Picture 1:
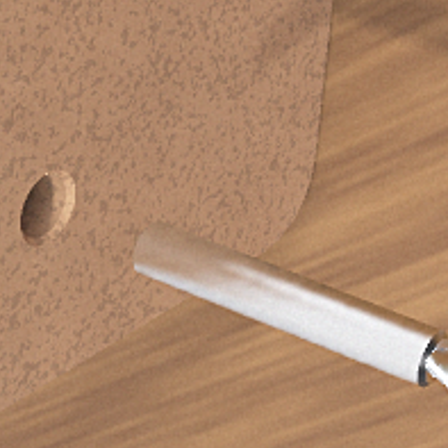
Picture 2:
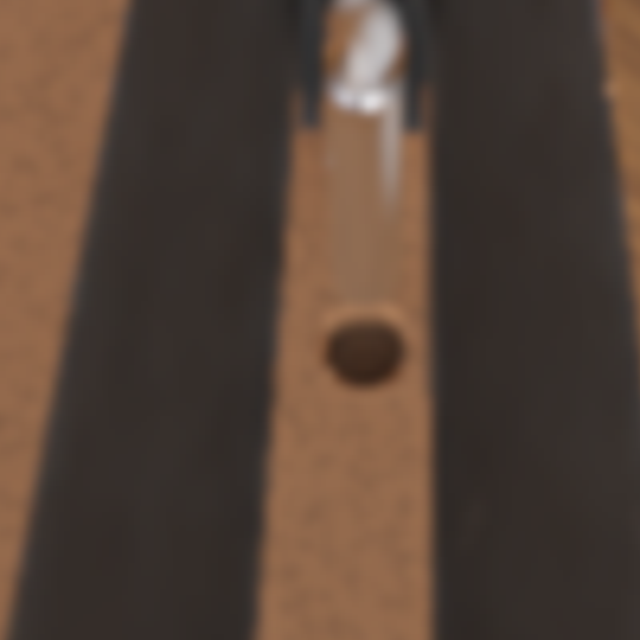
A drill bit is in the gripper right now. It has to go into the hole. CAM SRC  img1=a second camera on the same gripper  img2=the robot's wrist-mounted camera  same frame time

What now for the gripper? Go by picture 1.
It's lined up and straight, so guide it straight in.
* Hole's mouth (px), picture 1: (48, 208)
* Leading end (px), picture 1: (146, 246)
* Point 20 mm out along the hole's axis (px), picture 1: (195, 267)
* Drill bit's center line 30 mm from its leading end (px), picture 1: (379, 337)
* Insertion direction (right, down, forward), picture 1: [-0.90, -0.32, 0.30]
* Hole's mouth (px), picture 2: (365, 345)
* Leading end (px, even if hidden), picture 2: (366, 278)
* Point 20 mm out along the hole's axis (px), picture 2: (366, 248)
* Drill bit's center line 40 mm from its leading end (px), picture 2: (365, 49)
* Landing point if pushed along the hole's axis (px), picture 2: (366, 341)
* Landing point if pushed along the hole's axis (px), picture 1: (50, 207)
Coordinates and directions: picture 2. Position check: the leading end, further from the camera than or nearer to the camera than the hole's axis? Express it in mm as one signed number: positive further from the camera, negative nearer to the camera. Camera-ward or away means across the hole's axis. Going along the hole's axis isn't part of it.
0
